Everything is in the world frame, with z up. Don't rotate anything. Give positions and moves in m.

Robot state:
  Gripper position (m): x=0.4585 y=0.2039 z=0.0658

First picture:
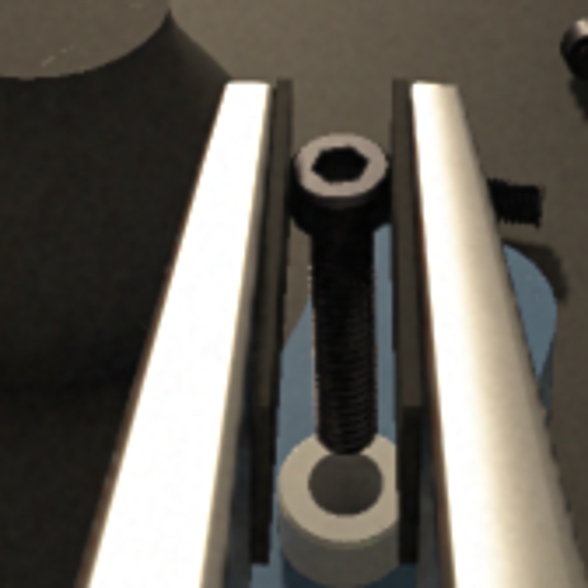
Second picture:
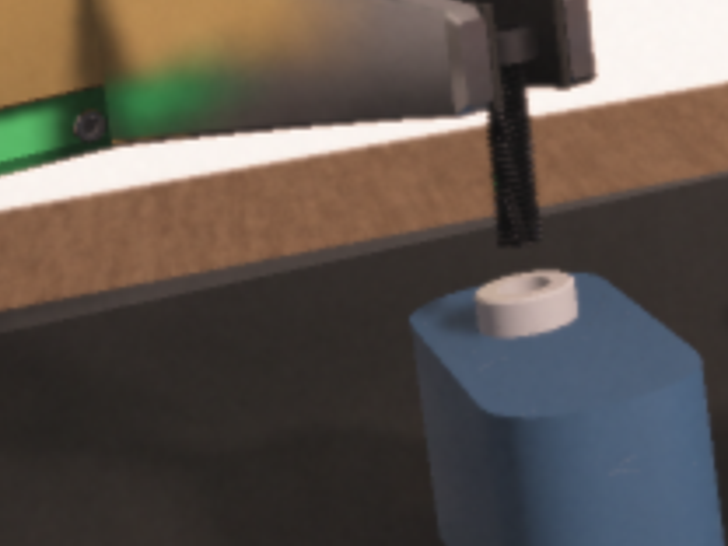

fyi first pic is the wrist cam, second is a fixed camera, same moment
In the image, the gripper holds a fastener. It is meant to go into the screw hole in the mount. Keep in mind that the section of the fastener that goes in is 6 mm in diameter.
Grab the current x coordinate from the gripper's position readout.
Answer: 0.4585
